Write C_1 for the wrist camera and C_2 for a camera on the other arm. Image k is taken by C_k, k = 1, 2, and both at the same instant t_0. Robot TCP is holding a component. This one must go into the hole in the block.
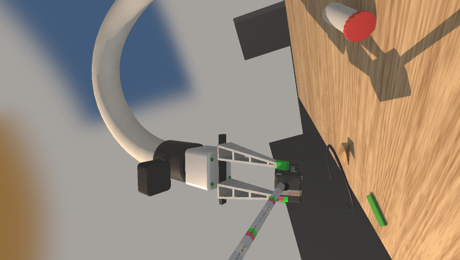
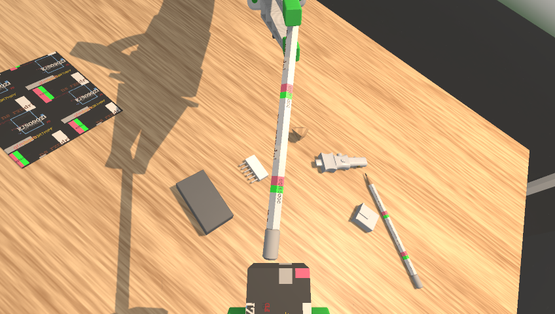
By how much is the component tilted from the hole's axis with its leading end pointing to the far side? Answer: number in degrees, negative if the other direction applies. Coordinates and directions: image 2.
15
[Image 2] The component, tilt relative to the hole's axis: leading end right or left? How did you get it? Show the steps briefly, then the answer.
Leading end at (269, 259)
50 mm back along its center line: (279, 160)
If it were straight, that would be at (271, 165)
The difference has a component of 8.3 px right
At about 1.8 px/mm, that's 8.3 / 1.8 = 4.6 mm
Its tail end leans asin(4.6 / 50) = 5° that way, so its leading end points left
So: Left
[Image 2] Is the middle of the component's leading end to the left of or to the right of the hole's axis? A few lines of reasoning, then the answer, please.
Leading end at (269, 259), hole at (272, 263)
Gap along the axis ≈ 1.9 mm
Pushed straight in, it lands at (269, 263)
Its miss has a component of 2.5 px left
Scale that way ≈ 2.0 px/mm
Offset = 2.5 / 2.0 = 1.2 mm
So: Left
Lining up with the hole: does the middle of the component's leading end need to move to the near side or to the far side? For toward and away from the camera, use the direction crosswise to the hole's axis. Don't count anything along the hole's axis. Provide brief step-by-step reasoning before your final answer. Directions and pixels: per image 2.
Image 2: leading end at (269, 259), hole at (272, 263)
Image 1: leading end at (281, 185), hole at (284, 186)
Let g be the gap along the axis, d the offset away from image 2's camera, and s the offset to the right in image 2
s ≈ -1.3 mm
In image 2 it looks 2.1 mm out along the axis: 1.0 g - 0.04 d = 2.1
In image 1 it looks -3.4 mm across the axis (right is positive): 1.0 d - 0.05 s = -3.4
Solving: g = 2.0 mm, d = -3.5 mm
So: Far side
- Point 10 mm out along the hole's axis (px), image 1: (285, 189)
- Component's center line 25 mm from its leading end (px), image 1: (274, 196)
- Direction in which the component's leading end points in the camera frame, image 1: [0.45, -0.16, 0.88]
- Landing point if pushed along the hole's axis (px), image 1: (281, 185)
